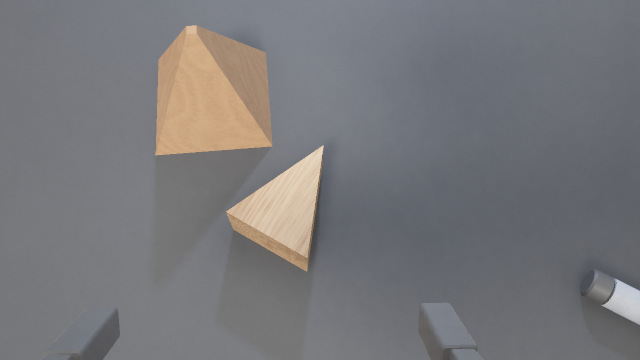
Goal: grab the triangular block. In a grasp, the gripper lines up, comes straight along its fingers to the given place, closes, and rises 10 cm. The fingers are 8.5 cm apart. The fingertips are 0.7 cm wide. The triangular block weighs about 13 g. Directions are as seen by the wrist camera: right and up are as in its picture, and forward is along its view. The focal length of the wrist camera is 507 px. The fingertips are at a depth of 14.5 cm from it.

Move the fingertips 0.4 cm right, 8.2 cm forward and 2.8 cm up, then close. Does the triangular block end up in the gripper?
Yes.
